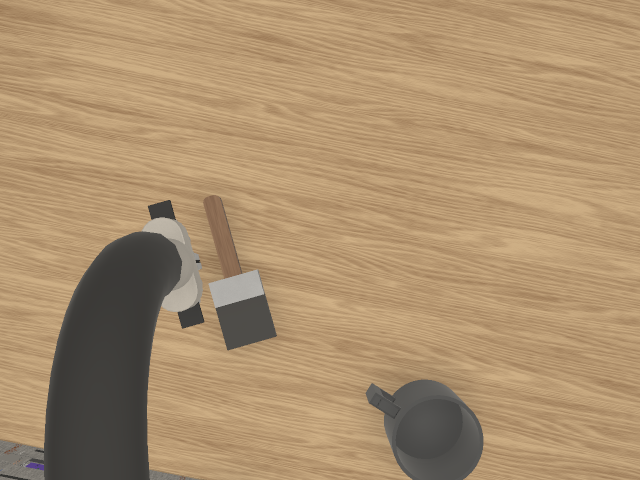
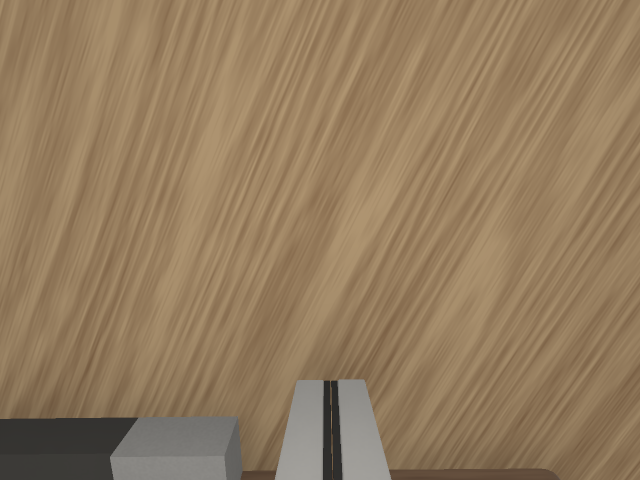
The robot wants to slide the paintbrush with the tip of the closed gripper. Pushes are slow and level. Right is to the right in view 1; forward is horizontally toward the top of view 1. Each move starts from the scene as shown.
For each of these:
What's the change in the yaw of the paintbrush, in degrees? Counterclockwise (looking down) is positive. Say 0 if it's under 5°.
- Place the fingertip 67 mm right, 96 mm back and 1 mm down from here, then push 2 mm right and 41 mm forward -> 8
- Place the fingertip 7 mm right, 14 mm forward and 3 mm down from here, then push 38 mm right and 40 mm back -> 0
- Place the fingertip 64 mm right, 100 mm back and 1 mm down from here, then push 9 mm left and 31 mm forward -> 0
